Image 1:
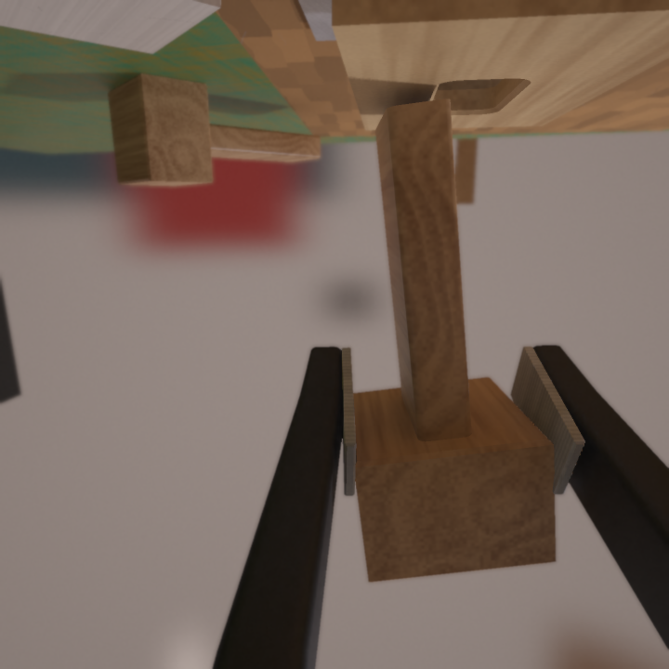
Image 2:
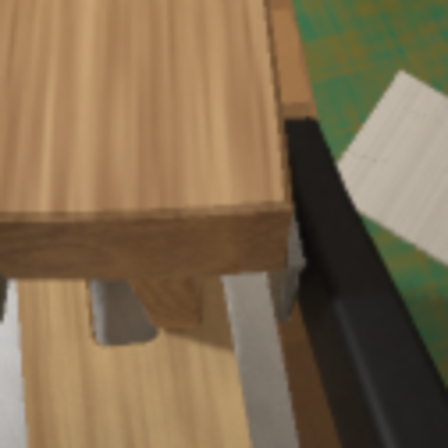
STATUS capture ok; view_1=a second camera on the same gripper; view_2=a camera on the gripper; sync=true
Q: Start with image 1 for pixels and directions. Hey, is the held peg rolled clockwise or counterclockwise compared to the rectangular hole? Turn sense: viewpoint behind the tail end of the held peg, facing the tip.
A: clockwise

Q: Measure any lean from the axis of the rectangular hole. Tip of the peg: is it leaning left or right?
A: Left.

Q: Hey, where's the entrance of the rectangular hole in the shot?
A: (471, 100)

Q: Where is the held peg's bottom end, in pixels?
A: (408, 117)

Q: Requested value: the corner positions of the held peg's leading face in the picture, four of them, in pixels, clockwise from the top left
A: (387, 106), (452, 97), (423, 125), (374, 131)

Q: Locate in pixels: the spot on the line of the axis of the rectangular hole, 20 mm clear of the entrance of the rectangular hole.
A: (465, 194)

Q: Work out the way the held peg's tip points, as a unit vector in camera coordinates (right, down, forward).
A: [-0.13, -0.96, -0.24]

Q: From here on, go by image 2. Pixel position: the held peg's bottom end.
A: (175, 269)

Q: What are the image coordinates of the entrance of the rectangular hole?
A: (121, 279)

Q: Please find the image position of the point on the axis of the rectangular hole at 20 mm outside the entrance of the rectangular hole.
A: (119, 257)

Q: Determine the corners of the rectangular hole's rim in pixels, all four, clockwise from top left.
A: (83, 220), (145, 214), (161, 340), (95, 347)

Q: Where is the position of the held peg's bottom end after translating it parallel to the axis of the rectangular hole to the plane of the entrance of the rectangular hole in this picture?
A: (175, 272)

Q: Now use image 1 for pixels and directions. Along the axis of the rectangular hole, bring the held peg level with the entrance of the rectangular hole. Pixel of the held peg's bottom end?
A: (408, 102)

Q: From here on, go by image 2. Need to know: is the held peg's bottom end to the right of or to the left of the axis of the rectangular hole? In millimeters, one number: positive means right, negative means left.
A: 13.3

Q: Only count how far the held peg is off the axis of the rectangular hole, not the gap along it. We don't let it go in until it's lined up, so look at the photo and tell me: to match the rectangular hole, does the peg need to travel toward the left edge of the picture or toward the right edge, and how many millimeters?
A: Toward the left edge, 13.3 mm
